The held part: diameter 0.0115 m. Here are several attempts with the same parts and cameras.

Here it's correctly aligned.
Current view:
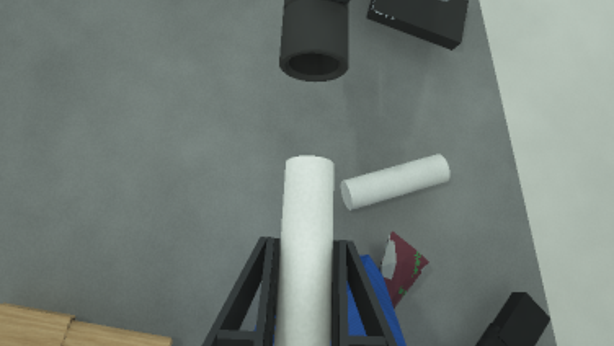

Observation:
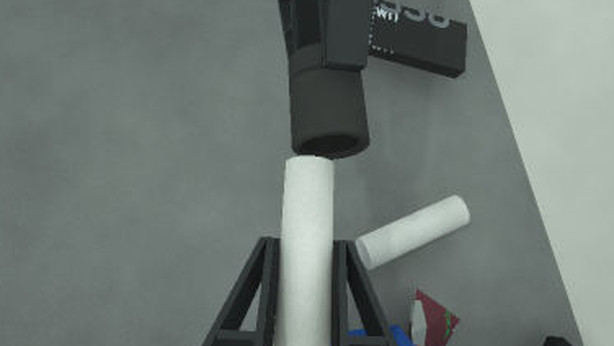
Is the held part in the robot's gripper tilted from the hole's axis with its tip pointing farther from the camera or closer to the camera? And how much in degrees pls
0.1 deg closer
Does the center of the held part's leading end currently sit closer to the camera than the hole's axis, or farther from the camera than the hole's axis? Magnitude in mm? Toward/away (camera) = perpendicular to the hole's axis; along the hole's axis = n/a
4.0 mm farther
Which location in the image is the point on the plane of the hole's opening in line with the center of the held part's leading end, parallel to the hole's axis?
(309, 154)

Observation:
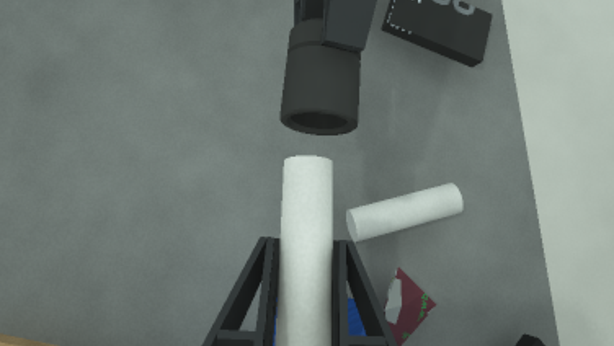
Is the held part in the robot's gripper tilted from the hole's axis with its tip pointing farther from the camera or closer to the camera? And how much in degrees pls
0.9 deg closer
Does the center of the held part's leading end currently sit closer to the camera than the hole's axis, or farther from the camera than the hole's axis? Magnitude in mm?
5.4 mm farther
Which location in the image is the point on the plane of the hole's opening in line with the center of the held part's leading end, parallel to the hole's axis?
(311, 130)

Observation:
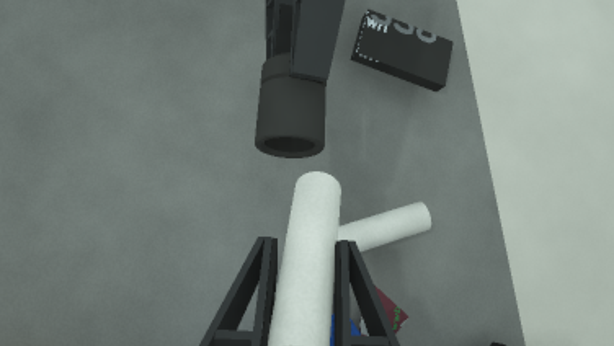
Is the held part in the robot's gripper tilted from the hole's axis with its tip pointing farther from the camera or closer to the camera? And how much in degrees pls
32.1 deg farther
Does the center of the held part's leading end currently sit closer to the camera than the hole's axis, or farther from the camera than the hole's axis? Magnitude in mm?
1.7 mm closer
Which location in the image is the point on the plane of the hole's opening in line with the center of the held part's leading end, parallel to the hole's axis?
(319, 146)

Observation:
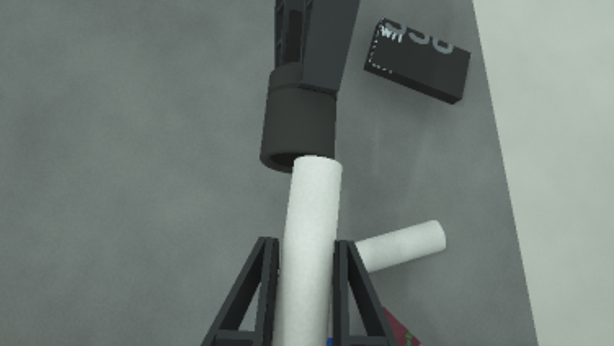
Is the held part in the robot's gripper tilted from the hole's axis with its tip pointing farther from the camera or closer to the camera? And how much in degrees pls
0.1 deg farther
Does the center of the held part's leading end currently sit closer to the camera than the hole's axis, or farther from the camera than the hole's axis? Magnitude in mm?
4.8 mm closer
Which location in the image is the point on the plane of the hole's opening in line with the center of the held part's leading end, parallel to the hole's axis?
(318, 158)

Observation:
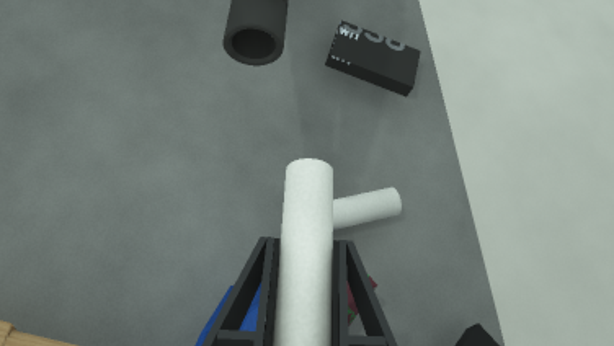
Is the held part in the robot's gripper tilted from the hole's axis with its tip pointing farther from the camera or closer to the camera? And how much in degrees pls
2.1 deg closer
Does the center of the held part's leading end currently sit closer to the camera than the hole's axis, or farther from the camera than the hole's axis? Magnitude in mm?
3.6 mm closer
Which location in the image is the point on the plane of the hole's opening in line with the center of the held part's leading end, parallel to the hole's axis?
(315, 44)

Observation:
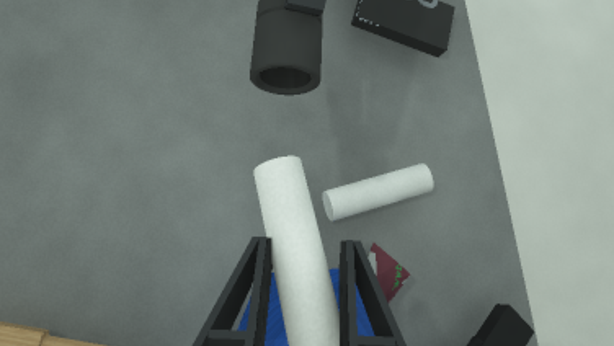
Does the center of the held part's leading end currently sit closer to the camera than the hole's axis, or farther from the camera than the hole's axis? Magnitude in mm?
0.5 mm farther
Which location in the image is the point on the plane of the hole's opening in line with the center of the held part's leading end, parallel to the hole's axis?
(283, 81)

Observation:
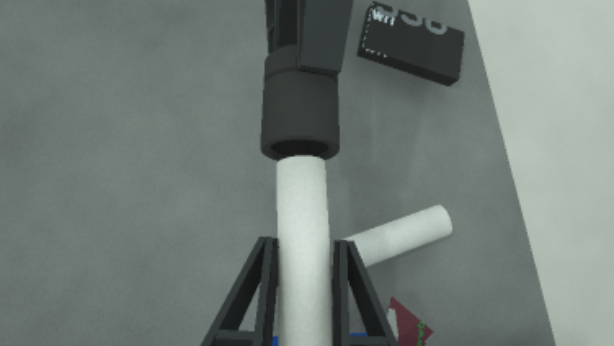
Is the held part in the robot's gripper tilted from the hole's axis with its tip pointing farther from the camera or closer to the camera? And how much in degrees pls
0.1 deg closer
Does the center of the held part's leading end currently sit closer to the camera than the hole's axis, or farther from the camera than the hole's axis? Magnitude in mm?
5.5 mm farther
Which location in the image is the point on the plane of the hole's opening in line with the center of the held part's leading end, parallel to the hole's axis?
(300, 158)
